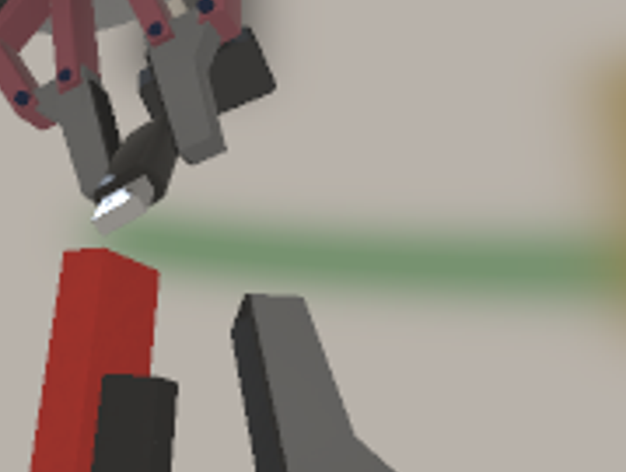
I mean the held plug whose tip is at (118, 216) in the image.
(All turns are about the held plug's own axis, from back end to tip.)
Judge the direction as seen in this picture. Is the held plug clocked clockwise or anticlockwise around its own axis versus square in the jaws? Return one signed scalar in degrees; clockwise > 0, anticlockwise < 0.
-6
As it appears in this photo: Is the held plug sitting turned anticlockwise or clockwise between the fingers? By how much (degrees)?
Anticlockwise, 6°
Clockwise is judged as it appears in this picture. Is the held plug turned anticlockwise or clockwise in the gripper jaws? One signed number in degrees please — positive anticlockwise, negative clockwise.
+6
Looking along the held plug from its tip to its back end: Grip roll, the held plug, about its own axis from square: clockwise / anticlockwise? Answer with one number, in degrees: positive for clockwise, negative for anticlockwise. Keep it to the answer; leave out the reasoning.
-6
